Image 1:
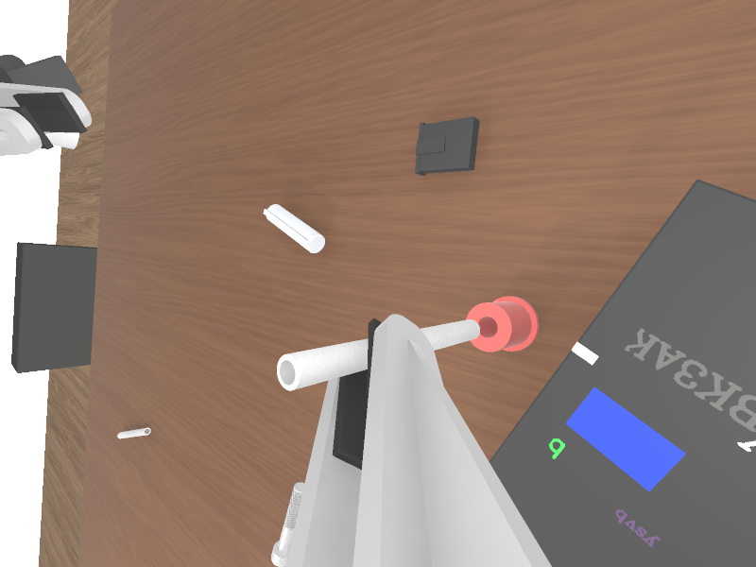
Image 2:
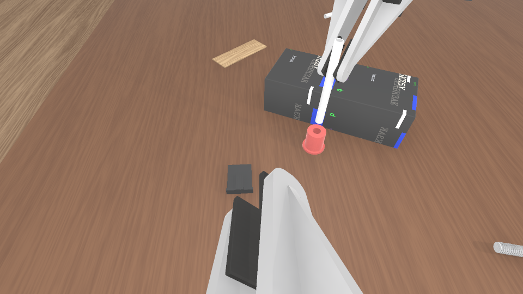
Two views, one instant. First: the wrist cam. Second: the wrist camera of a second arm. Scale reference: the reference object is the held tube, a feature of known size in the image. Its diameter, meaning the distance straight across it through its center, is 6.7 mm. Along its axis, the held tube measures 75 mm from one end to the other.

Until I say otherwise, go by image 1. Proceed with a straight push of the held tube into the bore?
Yes. It's lined up and straight, so push it straight in.
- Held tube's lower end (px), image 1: (470, 329)
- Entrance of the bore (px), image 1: (487, 327)
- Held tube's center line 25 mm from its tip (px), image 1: (430, 338)
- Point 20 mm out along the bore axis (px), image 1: (459, 331)
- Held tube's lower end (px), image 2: (318, 121)
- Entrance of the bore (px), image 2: (316, 130)
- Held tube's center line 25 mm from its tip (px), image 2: (324, 98)
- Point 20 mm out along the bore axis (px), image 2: (320, 114)
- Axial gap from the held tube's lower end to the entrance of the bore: 12.4 mm
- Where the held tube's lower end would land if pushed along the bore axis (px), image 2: (316, 131)
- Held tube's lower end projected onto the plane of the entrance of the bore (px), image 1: (487, 326)
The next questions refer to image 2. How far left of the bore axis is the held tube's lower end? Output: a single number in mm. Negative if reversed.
0.1
